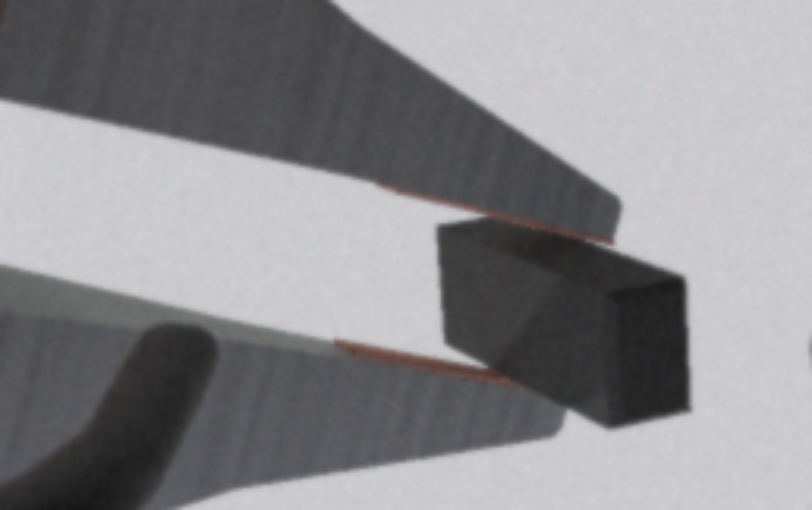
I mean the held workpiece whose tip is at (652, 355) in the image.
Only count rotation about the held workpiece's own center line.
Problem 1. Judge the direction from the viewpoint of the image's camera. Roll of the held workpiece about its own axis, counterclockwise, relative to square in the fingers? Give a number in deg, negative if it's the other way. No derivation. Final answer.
21
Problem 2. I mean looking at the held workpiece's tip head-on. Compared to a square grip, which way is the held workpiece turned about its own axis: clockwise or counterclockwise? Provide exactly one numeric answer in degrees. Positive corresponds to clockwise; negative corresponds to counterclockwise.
-21
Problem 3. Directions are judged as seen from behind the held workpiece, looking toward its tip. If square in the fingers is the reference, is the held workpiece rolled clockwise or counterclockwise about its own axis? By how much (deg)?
clockwise, 21°
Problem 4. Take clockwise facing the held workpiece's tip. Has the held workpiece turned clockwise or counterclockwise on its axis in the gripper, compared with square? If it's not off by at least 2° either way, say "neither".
counterclockwise
